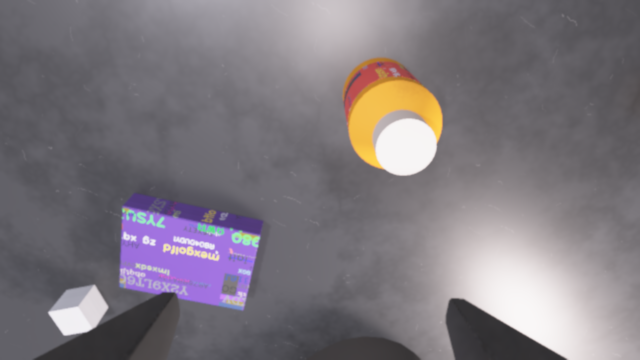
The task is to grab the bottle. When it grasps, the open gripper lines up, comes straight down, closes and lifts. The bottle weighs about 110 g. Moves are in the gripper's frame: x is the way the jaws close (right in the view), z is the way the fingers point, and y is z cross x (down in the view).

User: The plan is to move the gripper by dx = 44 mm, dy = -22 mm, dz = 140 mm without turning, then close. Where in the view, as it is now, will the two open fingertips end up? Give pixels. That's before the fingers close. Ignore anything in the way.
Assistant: (332, 95) and (462, 99)

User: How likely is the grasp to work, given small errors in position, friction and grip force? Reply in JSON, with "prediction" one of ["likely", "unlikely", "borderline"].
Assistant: {"prediction": "likely"}

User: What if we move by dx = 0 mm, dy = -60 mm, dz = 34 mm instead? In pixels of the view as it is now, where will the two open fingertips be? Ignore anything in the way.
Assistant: (189, 55) and (448, 62)

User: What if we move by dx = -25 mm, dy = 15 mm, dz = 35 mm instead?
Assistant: (146, 264) and (346, 269)
